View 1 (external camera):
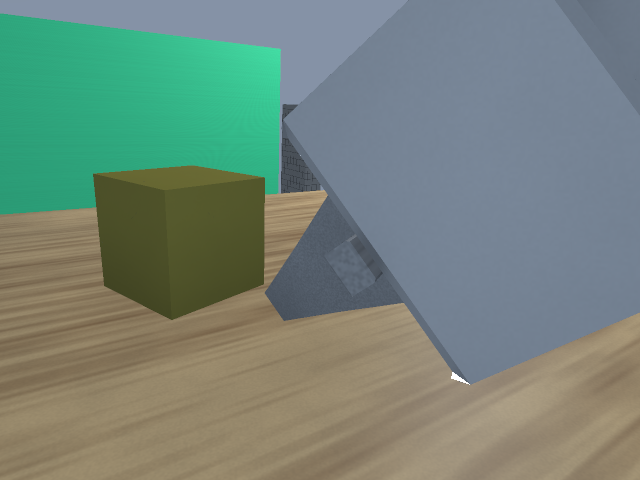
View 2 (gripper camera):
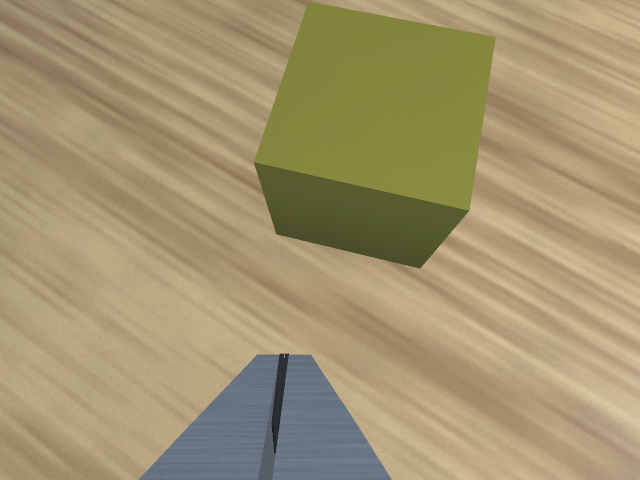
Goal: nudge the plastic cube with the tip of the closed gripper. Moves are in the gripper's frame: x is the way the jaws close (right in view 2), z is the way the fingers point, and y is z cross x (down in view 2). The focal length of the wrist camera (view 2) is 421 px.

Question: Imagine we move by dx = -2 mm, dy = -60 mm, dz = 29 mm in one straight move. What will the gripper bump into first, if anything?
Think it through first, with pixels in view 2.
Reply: Path of the gripper's tip: (285, 367) to (275, 111)
Height above the table: 15 mm to 41 mm
After 42 mm, a finger hits the plastic cube at (304, 194).
Answer: The plastic cube
